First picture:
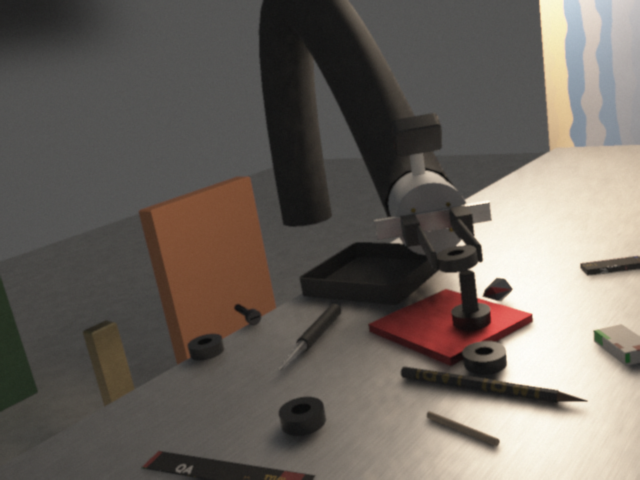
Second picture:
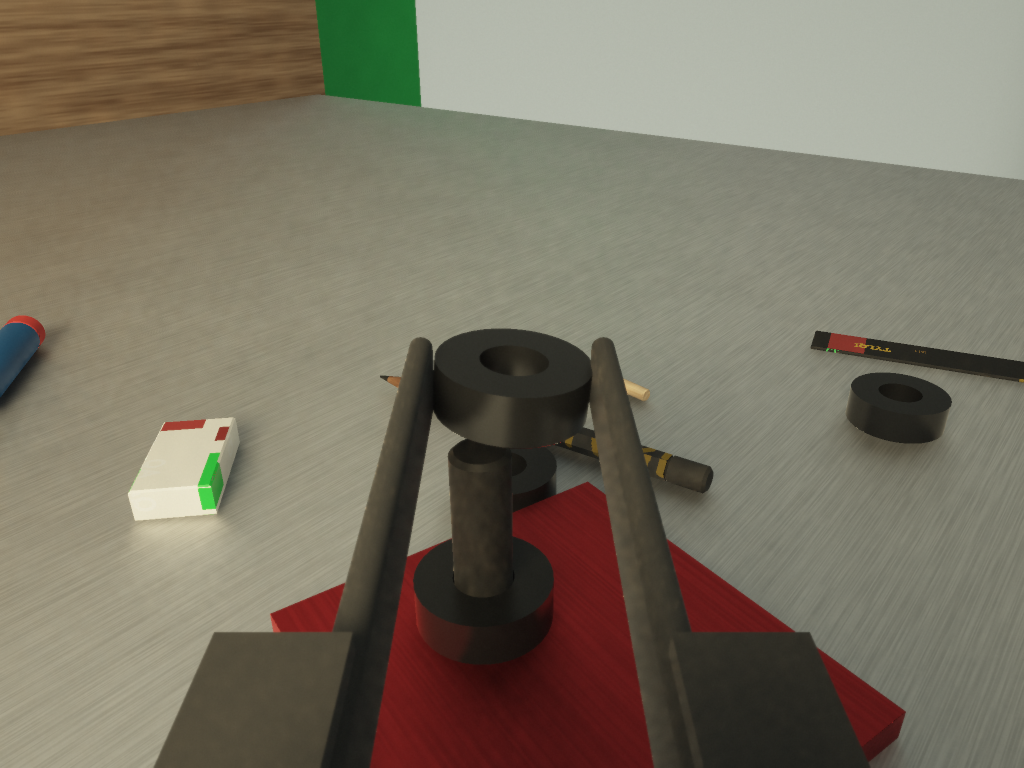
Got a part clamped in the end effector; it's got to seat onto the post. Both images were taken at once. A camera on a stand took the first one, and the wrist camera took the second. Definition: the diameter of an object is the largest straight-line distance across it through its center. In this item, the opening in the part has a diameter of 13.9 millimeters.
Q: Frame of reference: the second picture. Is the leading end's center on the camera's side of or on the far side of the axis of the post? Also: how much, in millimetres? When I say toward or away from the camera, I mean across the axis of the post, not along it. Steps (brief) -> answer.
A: The second picture: leading end at (509, 408), post at (479, 450)
The first picture: leading end at (458, 265), post at (466, 272)
Let g be the gap along the axis, d the offset away from the second picture's camera, and s the offset to the right in the second picture
s ≈ 6.4 mm
In the second picture it looks 8.3 mm out along the axis: 0.85 g + 0.52 d - 0.01 s = 8.3
In the first picture it looks 6.1 mm out along the axis: 0.94 g - 0.35 d - 0.07 s = 6.1
Solving: g = 8.1 mm, d = 2.9 mm
=> 2.9 mm to the far side

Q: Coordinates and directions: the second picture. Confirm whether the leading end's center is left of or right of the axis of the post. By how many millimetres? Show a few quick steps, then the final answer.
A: Leading end at (509, 408), post at (479, 450)
Gap along the axis ≈ 8.0 mm
Pushed straight on, it lands at (510, 442)
Its miss has a component of 30.7 px right
Scale that way ≈ 4.82 px/mm
Offset = 30.7 / 4.82 = 6.4 mm
=> 6.4 mm right

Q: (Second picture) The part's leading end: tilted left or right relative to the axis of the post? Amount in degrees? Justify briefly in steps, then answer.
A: Leading end at (509, 408)
10 mm back along its center line: (513, 364)
If it were straight, that would be at (509, 364)
The difference has a component of 4.4 px right
At about 5.02 px/mm, that's 4.4 / 5.02 = 0.9 mm
Its rear end leans asin(0.9 / 10) = 5° that way, so its leading end points left
=> 5° left
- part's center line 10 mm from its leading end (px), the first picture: (456, 253)
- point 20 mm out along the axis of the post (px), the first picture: (463, 248)
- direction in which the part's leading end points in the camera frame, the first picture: [0.25, 0.93, 0.27]
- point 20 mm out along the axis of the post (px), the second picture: (476, 362)
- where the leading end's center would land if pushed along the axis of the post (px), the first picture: (459, 274)
